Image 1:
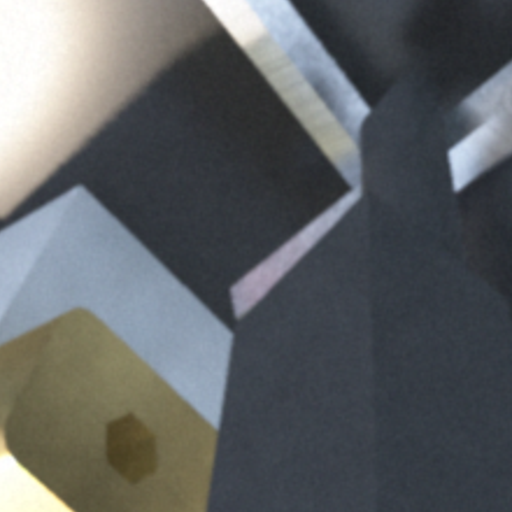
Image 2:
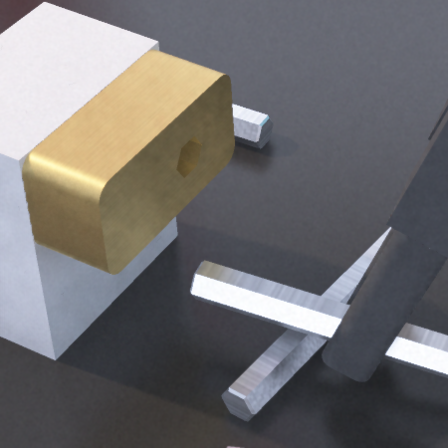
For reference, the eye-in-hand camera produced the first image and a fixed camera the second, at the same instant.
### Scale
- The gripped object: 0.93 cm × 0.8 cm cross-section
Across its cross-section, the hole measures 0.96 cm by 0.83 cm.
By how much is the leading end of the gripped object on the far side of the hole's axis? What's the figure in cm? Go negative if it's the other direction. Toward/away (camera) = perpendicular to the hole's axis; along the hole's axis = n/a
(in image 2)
+1.7

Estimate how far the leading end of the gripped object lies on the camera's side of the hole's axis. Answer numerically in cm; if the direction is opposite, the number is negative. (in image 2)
-1.7

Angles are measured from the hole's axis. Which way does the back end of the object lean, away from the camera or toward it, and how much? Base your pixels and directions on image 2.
Away from the camera, 10 degrees.

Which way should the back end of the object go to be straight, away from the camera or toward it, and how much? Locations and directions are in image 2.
Toward the camera, 10 degrees.

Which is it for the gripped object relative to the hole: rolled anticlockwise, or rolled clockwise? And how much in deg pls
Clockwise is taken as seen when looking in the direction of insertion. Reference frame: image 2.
0 deg

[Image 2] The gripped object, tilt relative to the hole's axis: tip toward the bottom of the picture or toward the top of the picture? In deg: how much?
4 deg down

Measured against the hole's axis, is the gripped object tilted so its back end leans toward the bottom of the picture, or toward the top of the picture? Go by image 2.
up

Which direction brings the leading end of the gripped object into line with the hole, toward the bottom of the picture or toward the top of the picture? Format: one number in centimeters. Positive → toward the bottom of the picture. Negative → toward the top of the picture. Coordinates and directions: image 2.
-2.4

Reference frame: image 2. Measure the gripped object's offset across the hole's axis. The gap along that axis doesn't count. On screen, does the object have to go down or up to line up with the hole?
Up

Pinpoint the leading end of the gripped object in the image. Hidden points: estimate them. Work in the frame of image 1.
[253, 309]

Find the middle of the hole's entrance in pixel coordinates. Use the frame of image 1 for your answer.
[131, 448]

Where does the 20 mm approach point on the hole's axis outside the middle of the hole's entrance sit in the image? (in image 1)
[241, 406]

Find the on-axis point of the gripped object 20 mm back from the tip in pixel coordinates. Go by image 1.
[344, 239]

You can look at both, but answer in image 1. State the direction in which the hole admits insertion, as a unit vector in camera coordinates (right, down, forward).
[-0.68, 0.38, 0.63]

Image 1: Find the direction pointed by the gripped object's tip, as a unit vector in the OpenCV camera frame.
[-0.58, 0.53, 0.61]

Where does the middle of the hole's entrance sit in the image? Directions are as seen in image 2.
[189, 157]

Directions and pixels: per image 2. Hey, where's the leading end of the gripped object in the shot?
[197, 279]

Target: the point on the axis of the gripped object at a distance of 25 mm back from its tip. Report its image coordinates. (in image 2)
[302, 311]

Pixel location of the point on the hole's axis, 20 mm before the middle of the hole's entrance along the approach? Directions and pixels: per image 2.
[269, 186]

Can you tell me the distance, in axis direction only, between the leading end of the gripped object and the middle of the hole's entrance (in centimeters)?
0.4

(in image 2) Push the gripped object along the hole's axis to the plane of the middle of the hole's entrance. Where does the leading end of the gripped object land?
[182, 272]

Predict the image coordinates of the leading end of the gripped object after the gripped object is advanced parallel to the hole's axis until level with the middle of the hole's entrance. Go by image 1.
[233, 318]

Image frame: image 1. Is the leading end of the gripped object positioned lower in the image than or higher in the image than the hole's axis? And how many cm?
1.1 cm higher

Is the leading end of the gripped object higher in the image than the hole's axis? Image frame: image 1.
yes
